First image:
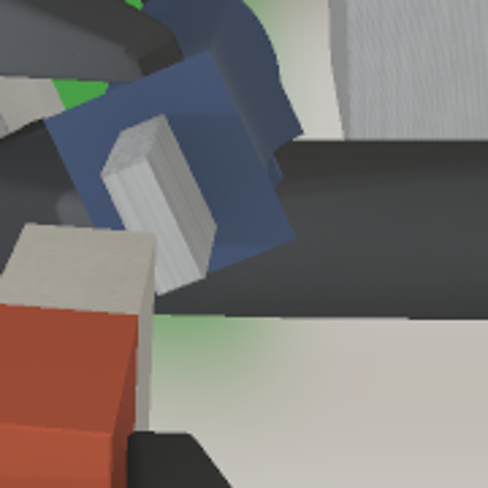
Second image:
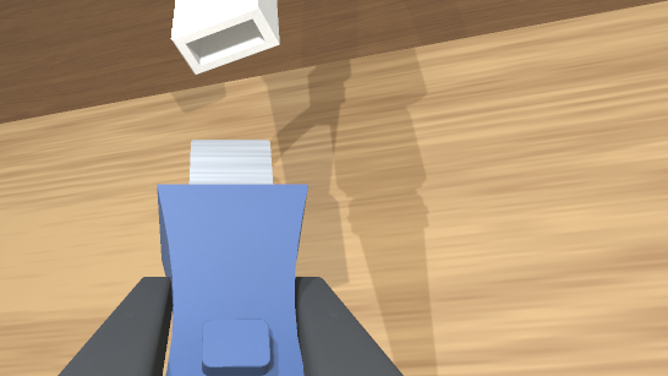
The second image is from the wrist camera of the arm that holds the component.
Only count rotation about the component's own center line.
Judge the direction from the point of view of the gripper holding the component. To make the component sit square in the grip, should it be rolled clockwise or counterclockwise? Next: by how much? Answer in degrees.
1° counterclockwise

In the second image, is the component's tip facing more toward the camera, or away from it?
away

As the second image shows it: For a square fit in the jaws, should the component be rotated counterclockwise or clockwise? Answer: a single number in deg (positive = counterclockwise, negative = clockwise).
1

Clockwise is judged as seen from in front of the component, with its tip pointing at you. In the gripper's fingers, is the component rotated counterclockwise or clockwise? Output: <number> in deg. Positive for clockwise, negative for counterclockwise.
-1
